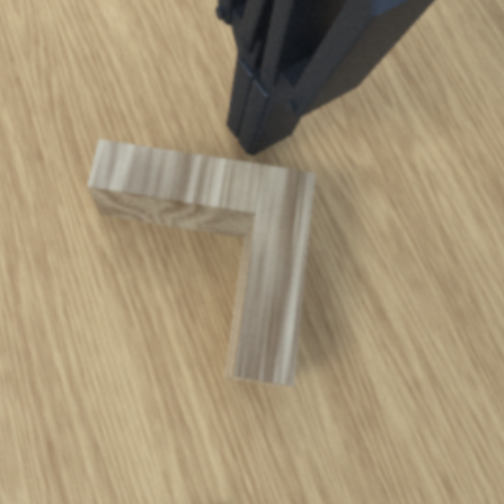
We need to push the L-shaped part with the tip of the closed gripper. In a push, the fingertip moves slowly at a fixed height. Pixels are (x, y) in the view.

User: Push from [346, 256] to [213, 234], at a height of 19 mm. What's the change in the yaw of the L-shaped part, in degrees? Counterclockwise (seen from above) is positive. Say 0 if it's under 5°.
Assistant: 0
